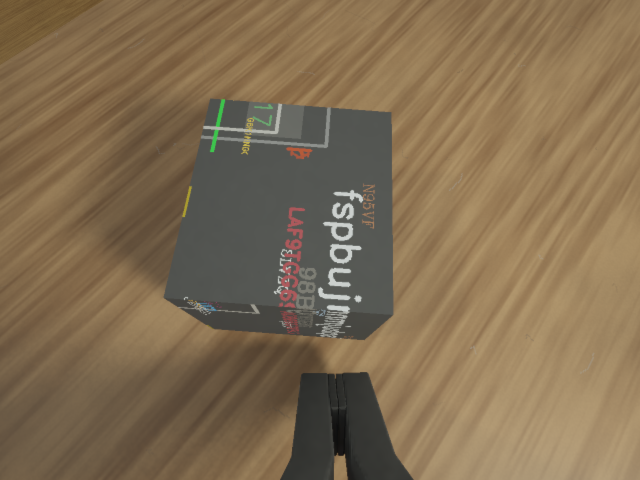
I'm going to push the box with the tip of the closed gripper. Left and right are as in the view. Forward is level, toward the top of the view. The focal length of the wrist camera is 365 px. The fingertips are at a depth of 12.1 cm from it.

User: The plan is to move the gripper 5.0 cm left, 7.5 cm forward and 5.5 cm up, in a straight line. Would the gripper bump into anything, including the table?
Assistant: Yes.

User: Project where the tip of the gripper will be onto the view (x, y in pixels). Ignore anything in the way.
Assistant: [157, 93]

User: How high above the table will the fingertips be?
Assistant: 6.7 cm

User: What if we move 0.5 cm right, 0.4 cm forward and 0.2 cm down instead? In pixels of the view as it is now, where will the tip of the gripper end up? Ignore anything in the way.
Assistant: [348, 383]

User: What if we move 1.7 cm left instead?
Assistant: [284, 395]

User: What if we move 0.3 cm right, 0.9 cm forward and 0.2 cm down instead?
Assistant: [341, 367]
